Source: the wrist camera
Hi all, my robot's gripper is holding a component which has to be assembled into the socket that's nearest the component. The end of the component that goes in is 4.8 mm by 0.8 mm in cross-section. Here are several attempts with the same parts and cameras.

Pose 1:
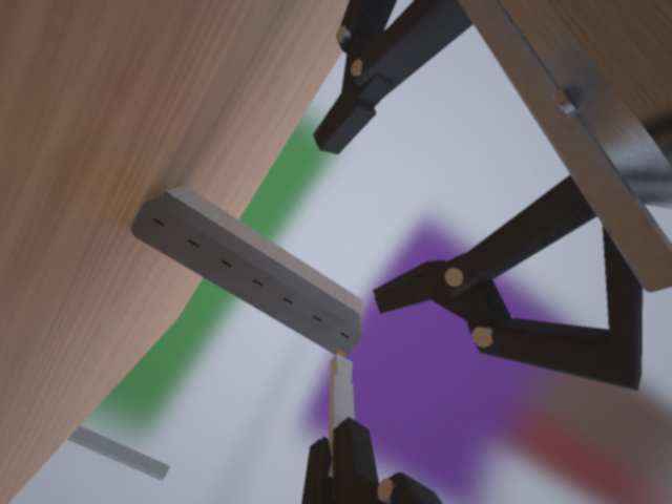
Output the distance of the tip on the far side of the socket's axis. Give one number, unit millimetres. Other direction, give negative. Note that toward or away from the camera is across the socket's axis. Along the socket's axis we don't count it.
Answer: +1.1

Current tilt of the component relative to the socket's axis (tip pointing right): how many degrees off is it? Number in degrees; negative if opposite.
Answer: 0
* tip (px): (341, 351)
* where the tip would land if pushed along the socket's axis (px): (341, 337)

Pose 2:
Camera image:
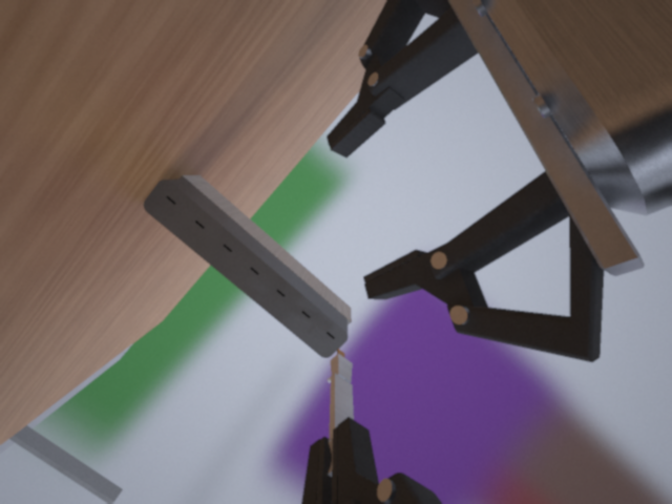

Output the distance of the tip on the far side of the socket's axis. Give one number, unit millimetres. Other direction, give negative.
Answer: +0.4

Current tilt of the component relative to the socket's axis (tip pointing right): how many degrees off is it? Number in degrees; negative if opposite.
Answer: -3
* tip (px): (341, 351)
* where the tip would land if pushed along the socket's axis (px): (341, 337)

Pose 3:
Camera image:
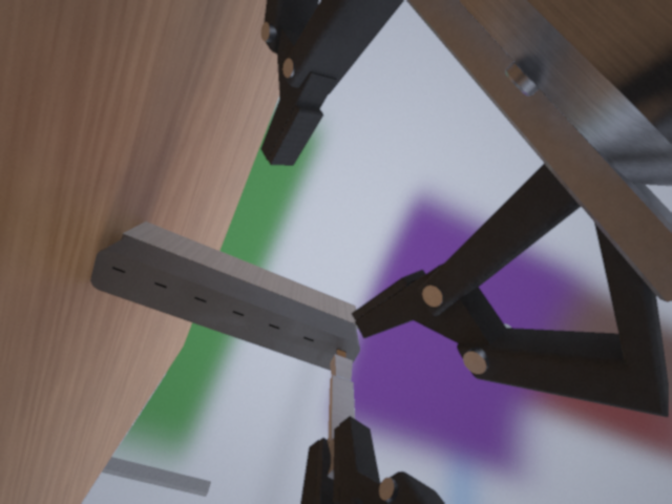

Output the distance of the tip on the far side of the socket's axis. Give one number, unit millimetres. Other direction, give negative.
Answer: 0.0

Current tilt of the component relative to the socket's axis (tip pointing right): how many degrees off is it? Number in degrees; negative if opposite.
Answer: +3
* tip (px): (341, 351)
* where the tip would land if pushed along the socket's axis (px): (341, 351)

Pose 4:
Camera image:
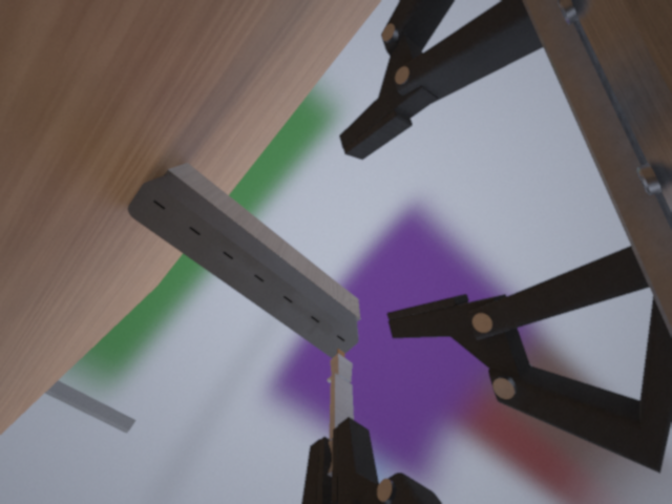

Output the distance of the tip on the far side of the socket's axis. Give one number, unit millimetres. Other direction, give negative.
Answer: 0.0

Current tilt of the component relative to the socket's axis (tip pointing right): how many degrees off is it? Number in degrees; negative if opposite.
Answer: 0
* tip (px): (341, 351)
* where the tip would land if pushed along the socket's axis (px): (340, 338)
